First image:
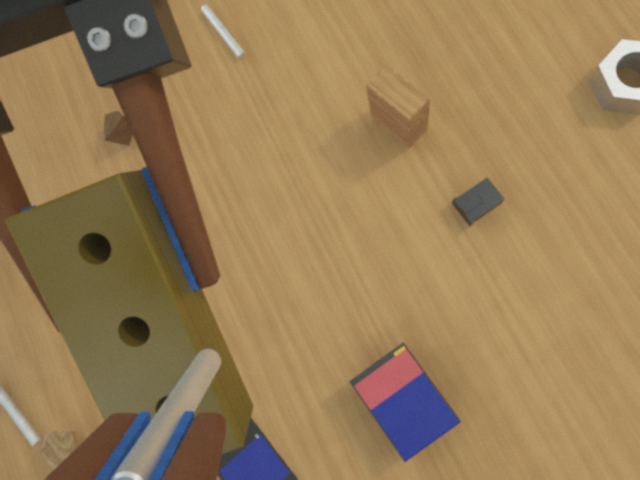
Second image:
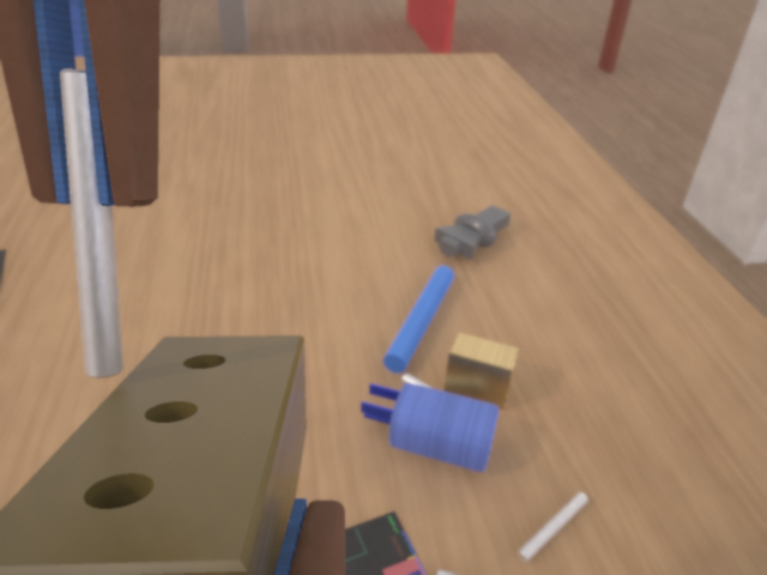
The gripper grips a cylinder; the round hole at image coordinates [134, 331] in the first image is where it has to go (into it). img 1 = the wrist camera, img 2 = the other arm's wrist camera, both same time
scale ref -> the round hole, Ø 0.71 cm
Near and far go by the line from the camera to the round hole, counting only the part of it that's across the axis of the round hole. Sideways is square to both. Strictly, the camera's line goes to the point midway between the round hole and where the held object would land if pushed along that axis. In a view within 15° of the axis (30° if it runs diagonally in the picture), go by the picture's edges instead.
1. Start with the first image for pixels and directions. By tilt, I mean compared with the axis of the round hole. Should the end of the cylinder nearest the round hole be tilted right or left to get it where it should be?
left
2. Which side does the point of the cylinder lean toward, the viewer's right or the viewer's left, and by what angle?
The viewer's right, 2°
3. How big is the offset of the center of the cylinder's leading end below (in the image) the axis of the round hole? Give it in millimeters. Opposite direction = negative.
6.0
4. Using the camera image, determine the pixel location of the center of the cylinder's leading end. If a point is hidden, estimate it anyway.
(209, 360)
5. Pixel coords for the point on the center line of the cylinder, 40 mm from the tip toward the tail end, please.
(140, 470)
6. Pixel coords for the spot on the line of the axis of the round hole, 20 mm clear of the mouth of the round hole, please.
(95, 369)
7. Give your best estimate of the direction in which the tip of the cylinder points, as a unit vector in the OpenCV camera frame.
[0.04, -0.18, 0.98]
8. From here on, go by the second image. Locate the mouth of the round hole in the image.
(171, 411)
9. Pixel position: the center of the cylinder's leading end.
(104, 372)
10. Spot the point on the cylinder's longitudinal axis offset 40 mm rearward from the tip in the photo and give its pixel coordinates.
(84, 107)
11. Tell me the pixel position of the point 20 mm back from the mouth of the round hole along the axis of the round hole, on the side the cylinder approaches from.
(160, 272)
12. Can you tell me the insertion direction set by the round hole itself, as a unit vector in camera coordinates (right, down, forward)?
[0.00, 0.97, 0.23]
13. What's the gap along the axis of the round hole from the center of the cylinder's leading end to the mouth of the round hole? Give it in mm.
1.5 mm
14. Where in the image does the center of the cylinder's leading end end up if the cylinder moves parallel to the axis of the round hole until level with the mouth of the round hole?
(105, 381)
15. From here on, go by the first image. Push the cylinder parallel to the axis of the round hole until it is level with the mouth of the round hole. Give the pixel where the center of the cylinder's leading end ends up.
(210, 357)
